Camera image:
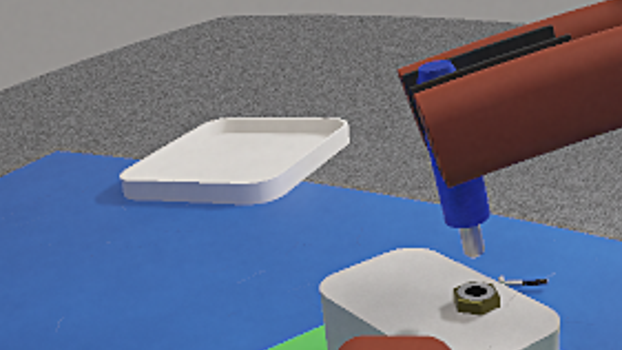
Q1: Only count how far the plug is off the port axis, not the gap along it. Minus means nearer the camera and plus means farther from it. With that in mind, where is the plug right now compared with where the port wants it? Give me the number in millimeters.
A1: +2.4 mm

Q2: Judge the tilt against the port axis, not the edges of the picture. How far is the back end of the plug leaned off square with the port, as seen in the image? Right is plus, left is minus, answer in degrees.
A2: -9°

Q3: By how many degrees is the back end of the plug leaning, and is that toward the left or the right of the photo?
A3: 9°, toward the left.

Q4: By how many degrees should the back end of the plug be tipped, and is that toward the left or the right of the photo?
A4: 9°, toward the right.

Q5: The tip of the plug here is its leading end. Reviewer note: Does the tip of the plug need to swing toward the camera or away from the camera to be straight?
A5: The tip needs to swing 6° toward the camera.
